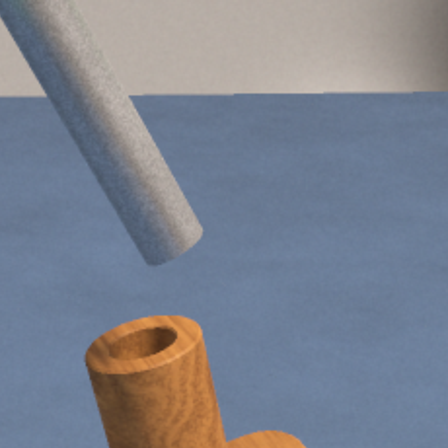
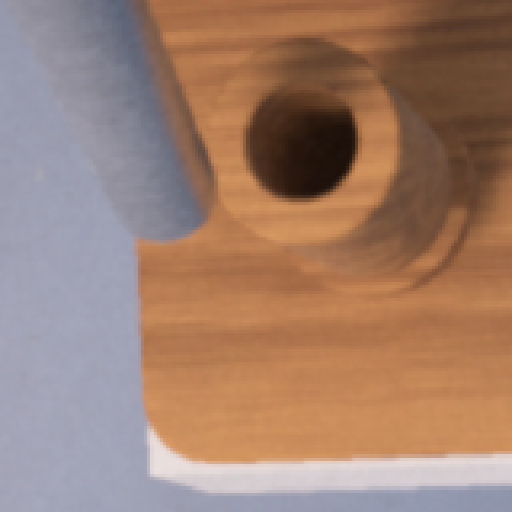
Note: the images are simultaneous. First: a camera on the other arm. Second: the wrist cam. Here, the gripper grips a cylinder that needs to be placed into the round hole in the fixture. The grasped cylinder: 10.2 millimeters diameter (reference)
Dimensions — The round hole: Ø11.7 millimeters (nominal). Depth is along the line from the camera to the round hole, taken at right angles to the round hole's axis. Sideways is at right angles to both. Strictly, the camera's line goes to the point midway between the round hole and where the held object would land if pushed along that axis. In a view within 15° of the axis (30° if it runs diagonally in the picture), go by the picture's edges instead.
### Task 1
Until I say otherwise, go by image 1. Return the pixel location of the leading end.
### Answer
[174, 246]
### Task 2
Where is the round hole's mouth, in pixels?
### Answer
[142, 342]
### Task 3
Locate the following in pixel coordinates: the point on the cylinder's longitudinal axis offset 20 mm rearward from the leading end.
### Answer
[109, 134]
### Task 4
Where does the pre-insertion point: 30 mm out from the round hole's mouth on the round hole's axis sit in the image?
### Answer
[98, 170]
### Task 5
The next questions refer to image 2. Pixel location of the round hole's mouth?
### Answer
[301, 141]
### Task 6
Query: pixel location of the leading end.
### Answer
[164, 191]
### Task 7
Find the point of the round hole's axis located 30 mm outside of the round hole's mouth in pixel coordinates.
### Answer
[228, 86]
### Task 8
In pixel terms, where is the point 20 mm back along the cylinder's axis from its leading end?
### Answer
[120, 94]
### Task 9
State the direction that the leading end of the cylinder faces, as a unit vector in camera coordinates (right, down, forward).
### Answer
[0.10, 0.17, 0.98]
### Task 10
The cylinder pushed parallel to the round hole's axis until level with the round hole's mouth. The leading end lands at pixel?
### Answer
[212, 214]
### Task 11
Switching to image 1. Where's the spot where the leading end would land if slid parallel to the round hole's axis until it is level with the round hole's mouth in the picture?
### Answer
[197, 348]
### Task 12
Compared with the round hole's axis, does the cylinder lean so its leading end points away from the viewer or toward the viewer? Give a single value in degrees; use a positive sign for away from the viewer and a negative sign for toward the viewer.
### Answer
-2
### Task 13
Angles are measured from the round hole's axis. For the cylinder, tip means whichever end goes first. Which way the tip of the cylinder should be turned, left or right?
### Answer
It should be turned to the left.
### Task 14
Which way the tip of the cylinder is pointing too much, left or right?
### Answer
It points too much to the right.
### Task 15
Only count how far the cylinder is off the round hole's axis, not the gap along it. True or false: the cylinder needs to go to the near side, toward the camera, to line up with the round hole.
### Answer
False
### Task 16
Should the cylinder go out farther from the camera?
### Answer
Yes
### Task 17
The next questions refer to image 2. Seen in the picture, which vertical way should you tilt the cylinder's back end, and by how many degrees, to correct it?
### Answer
Down, 16°
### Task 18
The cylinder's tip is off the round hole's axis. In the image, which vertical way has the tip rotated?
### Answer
Down
